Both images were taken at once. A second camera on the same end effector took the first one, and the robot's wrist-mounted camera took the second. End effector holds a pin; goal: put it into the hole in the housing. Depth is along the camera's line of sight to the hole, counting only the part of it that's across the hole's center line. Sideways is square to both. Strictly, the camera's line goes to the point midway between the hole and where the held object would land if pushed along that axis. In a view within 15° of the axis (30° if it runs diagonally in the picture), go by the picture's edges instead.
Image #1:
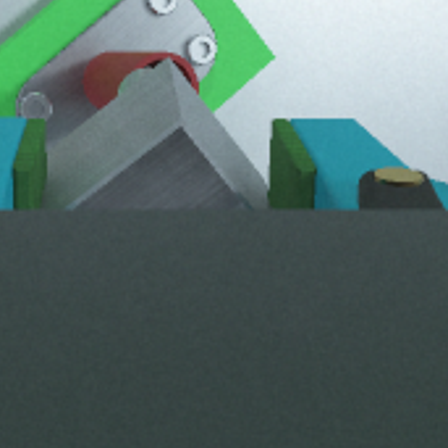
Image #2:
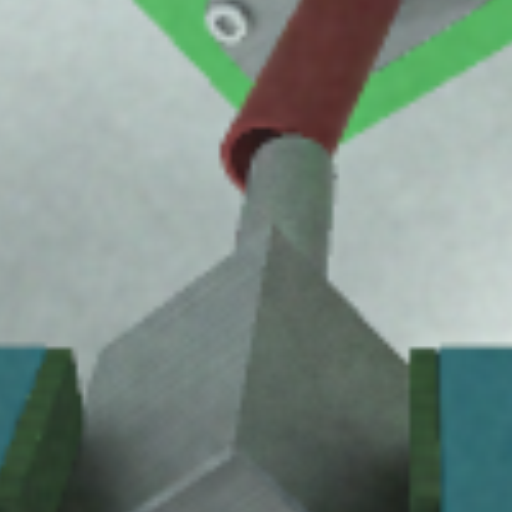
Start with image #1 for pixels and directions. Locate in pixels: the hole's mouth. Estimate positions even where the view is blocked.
(163, 89)
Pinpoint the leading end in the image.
(147, 96)
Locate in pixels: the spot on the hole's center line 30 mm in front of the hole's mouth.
(215, 96)
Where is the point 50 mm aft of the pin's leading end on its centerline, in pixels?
(156, 185)
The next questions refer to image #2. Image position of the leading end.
(293, 173)
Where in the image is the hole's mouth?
(271, 164)
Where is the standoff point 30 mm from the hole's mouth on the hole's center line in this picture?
(190, 327)
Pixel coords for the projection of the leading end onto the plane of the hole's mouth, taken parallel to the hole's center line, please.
(299, 160)
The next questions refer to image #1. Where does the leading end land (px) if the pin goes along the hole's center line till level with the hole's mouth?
(143, 95)
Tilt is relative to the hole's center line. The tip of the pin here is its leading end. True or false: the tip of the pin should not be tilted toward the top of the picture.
True
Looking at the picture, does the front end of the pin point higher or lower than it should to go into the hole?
higher
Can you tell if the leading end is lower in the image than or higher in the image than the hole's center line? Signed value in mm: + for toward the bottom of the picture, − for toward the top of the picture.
1.1
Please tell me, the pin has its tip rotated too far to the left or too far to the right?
Too far to the right.
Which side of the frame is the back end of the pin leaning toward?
Left
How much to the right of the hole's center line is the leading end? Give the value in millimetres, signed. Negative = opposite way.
-3.7
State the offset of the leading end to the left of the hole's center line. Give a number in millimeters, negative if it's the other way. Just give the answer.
3.7
